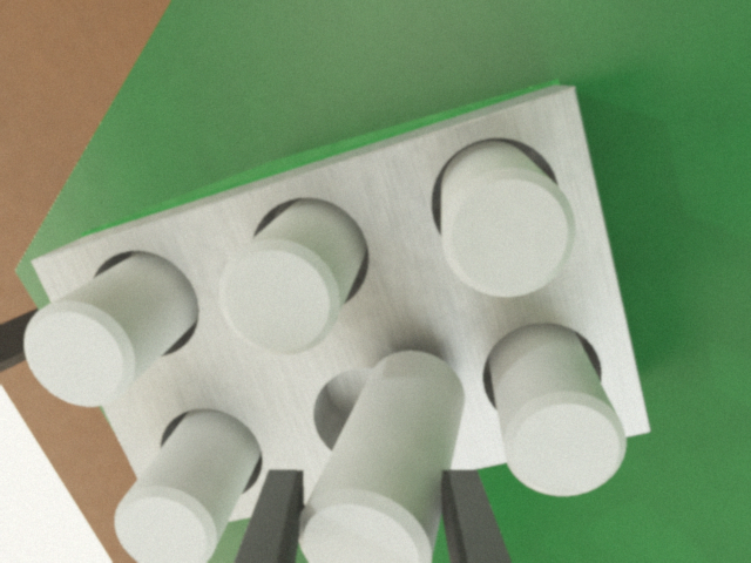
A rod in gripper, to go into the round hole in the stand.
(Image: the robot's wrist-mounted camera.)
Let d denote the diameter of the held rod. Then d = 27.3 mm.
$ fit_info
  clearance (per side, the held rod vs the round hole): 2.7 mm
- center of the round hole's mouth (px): (367, 418)
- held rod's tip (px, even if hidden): (417, 391)
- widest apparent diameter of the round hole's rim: 111 px
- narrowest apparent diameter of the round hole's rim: 97 px
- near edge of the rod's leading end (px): (422, 355)
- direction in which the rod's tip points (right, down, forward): [0.25, -0.38, 0.89]
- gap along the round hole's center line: 5.3 mm
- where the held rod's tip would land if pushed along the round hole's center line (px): (417, 382)

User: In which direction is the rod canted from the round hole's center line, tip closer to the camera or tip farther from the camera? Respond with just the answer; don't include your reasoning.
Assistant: closer

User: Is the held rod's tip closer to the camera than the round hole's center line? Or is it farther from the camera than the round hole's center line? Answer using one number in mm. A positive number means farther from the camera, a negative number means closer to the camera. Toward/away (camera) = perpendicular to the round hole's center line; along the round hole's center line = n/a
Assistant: -14.2

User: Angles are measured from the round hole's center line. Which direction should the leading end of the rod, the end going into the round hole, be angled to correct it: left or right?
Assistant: left
